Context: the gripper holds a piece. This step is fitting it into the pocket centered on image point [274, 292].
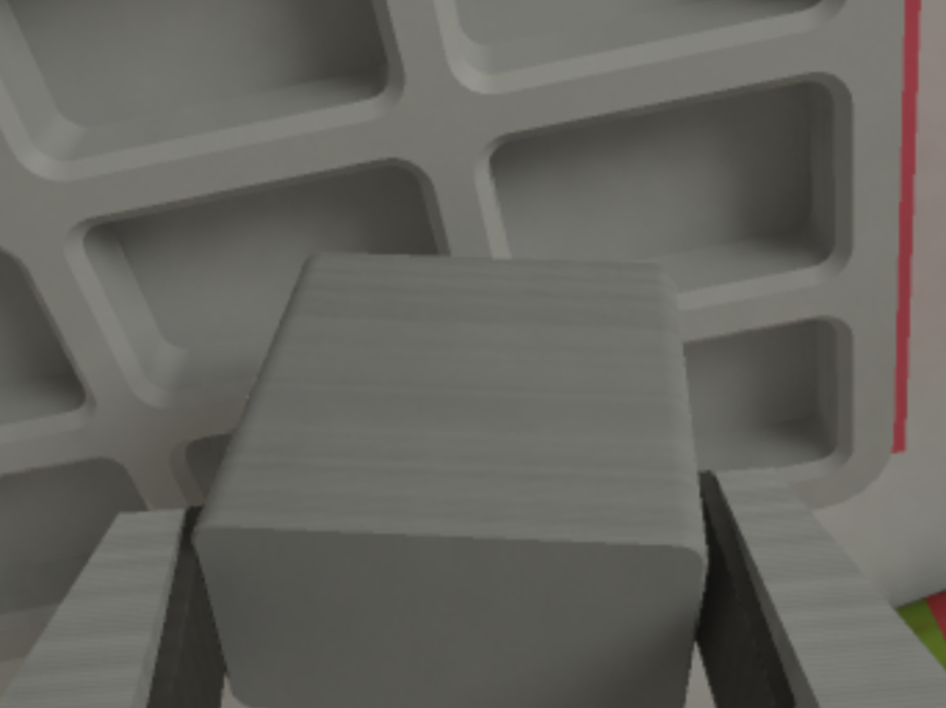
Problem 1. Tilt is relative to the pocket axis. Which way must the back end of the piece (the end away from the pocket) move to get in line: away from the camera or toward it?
Toward it
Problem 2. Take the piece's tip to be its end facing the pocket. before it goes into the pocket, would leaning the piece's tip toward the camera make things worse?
yes
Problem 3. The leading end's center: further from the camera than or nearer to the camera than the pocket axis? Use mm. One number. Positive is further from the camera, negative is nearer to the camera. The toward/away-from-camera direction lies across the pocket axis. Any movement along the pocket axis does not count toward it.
-5.8
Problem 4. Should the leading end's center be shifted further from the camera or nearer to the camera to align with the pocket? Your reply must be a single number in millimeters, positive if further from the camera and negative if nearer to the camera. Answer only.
+5.8
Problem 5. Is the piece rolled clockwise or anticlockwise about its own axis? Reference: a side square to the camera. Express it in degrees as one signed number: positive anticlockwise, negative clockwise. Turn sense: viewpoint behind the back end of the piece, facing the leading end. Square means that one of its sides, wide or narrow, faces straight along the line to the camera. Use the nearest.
+6.7
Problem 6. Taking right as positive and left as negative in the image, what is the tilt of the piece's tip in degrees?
6.9°
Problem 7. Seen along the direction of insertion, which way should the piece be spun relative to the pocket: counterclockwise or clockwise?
It should be spun counterclockwise.
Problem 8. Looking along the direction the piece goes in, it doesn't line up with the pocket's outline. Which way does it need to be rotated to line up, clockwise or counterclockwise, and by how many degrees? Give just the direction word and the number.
counterclockwise 10.8
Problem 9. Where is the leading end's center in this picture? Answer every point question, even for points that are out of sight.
[489, 346]
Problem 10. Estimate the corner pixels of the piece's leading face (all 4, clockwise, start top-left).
[304, 252], [673, 265], [655, 431], [326, 419]
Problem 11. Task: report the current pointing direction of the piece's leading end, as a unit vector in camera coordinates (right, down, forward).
[0.05, -0.60, 0.80]
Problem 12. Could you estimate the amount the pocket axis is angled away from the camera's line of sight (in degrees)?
32.0
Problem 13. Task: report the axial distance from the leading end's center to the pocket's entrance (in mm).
19.0
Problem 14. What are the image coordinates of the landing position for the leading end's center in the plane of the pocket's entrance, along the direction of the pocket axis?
[482, 273]
